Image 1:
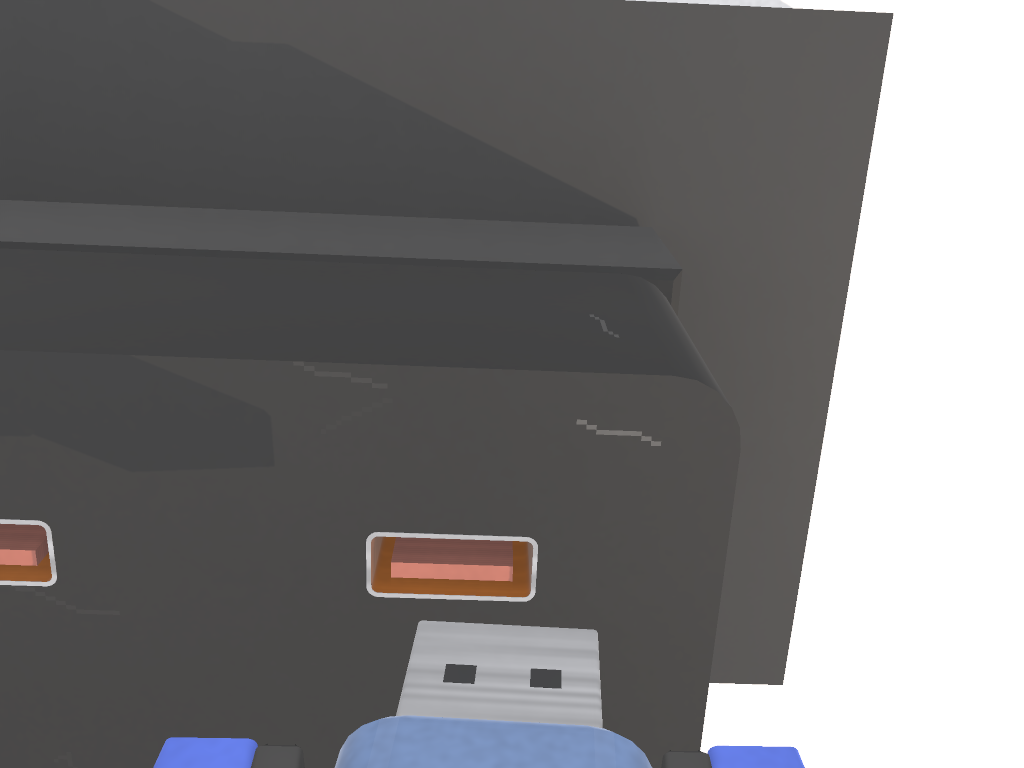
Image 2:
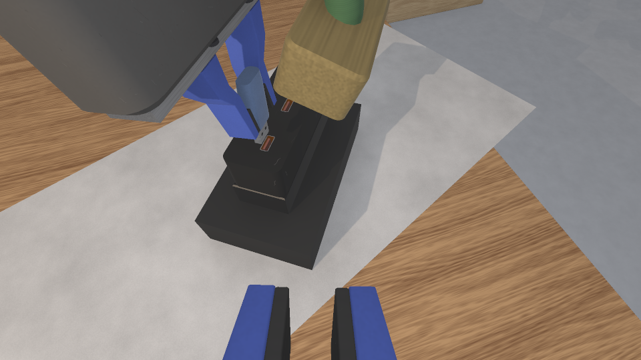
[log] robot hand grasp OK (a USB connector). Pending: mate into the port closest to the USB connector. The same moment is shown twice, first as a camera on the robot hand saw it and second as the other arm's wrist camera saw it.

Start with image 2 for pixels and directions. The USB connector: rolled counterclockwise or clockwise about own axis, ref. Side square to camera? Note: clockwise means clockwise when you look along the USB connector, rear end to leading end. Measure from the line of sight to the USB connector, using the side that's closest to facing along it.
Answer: clockwise

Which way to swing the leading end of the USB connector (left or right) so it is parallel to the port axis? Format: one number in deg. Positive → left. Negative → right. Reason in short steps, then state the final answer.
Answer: Leading end at (262, 136)
30 mm back along its center line: (252, 97)
If it were straight, that would be at (251, 99)
The difference has a component of 1.5 px right
At about 1.88 px/mm, that's 1.5 / 1.88 = 0.8 mm
Its rear end leans asin(0.8 / 30) = 2° that way, so its leading end points left
Final answer: -2

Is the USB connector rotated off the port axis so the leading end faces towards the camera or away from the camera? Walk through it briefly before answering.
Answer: If it were straight, the USB connector would be seen about 43° from end-on
It's seen about 46° from end-on
Its rear end leans 46 - 43 = 3° away from the camera, so its leading end points towards the camera
Final answer: towards

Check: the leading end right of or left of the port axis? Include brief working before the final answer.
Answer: Leading end at (262, 136), port at (267, 143)
Gap along the axis ≈ 11.0 mm
Pushed straight in, it lands at (265, 148)
Its miss has a component of 3.5 px left
Scale that way ≈ 1.54 px/mm
Offset = 3.5 / 1.54 = 2.3 mm
Final answer: left

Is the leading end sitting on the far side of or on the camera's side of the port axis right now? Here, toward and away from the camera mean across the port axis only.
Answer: camera's side

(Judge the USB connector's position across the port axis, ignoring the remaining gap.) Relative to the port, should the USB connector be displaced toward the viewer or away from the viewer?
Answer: Away from the viewer
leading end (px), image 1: (507, 651)
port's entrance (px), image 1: (451, 567)
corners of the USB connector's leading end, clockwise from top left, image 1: (418, 618), (598, 627), (594, 683), (418, 674)
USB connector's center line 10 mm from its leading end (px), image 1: (497, 754)
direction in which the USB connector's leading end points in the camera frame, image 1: [0.05, -0.35, 0.94]
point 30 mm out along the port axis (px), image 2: (258, 109)
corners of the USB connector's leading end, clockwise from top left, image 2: (262, 129), (269, 131), (261, 144), (254, 142)
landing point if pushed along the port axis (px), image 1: (506, 567)

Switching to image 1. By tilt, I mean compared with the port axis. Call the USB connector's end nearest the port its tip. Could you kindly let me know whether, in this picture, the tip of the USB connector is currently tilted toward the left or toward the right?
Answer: The tip is tilted toward the right.
